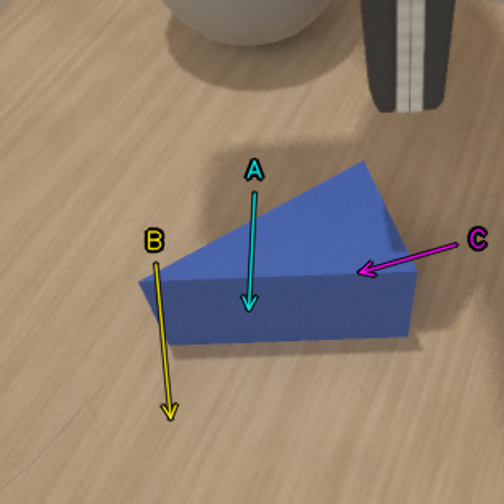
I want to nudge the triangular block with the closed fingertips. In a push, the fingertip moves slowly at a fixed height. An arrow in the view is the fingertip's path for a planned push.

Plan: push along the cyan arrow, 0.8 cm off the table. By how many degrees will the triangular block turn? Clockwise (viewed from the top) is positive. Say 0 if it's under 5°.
-31
